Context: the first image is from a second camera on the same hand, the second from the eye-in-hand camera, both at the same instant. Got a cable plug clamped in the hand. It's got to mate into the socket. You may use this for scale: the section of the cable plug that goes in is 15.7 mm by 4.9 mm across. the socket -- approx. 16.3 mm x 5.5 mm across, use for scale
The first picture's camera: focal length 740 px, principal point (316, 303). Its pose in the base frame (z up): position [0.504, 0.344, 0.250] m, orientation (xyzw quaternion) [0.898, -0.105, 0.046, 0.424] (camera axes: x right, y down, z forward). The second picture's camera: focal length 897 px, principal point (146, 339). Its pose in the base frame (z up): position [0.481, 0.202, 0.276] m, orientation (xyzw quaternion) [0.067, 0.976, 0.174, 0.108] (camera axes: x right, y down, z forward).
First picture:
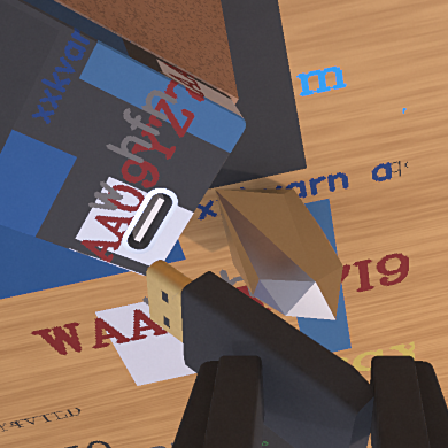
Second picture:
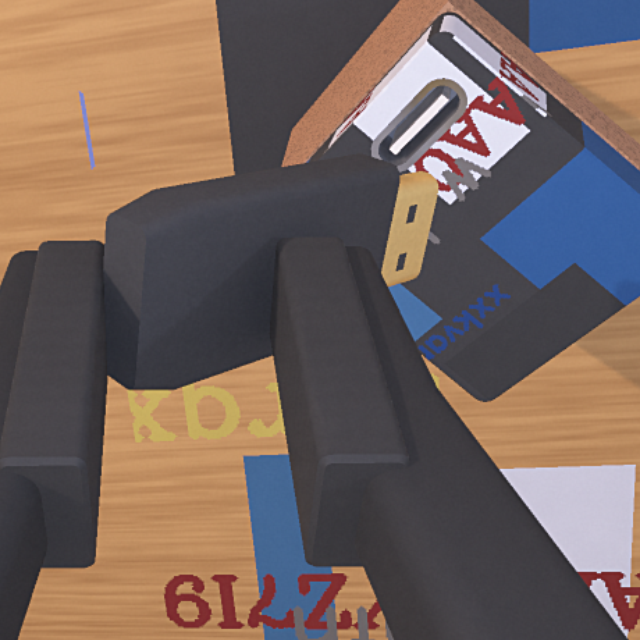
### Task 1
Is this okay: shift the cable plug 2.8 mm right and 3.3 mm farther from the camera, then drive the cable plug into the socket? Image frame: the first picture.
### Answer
Not yet. Tilt the cable plug's tail end 30 deg left and 13 deg closer to the camera, pivoting on its tip. Roll it 35 deg clockwise, as seen from its tail end. Then make that move, and guide it straight in.
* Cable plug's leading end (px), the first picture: (156, 290)
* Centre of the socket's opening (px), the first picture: (149, 221)
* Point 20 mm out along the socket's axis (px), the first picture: (163, 267)
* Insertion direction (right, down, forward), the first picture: [-0.32, -0.58, 0.75]
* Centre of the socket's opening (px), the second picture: (417, 127)
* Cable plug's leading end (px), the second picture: (415, 226)
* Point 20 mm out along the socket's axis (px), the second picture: (404, 171)
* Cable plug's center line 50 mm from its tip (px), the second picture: (136, 299)
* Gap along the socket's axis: 32.1 mm
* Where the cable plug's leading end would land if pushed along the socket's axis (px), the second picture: (434, 145)
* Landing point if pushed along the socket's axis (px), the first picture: (134, 213)
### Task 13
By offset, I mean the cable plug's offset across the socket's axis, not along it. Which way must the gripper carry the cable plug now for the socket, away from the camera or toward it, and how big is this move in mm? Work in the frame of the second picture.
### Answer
Toward the camera, 2.7 mm.
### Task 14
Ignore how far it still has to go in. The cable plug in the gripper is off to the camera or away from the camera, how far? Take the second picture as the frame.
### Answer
Away from the camera, 2.7 mm.
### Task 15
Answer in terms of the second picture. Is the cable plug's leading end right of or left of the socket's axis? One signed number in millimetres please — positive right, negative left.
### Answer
+3.4
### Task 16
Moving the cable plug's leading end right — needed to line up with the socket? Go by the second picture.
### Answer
No
